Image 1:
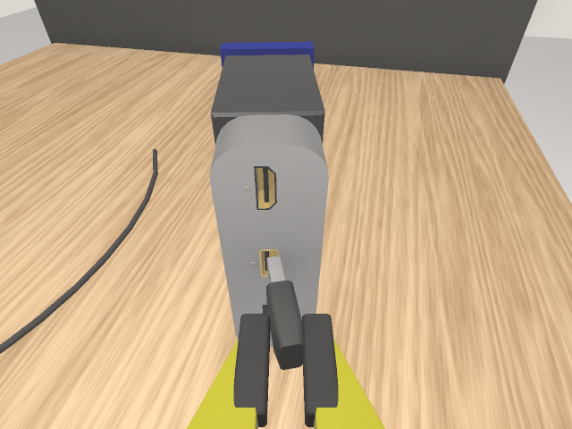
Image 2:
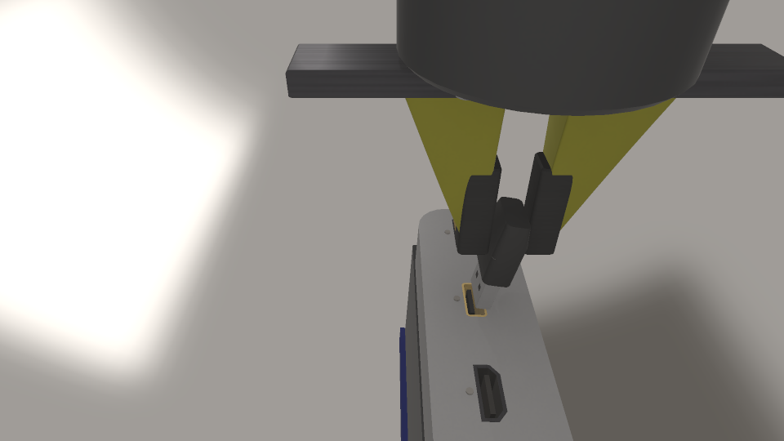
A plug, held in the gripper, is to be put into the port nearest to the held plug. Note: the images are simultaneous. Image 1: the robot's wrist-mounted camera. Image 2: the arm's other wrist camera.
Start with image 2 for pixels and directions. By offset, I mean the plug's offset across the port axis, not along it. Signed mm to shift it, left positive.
1 mm
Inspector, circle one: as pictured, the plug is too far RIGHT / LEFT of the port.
Right
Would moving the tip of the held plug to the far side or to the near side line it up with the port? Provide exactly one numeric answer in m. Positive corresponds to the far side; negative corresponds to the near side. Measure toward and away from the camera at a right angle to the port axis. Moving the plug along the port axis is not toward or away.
0.000
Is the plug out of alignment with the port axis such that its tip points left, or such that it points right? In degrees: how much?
8° left
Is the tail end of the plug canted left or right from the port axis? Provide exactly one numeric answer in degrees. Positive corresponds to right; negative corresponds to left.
8
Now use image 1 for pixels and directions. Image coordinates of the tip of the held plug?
(273, 268)
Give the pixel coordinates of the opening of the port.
(269, 263)
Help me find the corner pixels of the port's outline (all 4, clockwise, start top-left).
(261, 251), (276, 250), (277, 275), (262, 275)
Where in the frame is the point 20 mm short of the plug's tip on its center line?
(283, 318)
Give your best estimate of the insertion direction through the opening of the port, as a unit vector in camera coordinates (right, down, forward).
[-0.04, -0.65, 0.76]
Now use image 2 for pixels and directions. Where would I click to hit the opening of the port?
(474, 299)
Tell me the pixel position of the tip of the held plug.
(479, 294)
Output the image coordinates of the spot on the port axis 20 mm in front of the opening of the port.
(484, 250)
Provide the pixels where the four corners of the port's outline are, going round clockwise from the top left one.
(463, 284), (479, 284), (485, 315), (468, 314)
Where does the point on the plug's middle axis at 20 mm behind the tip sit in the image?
(500, 246)
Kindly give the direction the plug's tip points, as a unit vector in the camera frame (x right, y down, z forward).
[-0.18, 0.77, 0.62]
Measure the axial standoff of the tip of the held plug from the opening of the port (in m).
0.002
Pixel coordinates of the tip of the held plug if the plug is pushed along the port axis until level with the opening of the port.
(478, 299)
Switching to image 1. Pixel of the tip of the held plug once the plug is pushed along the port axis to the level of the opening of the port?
(273, 263)
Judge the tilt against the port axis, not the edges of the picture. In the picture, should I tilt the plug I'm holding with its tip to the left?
No
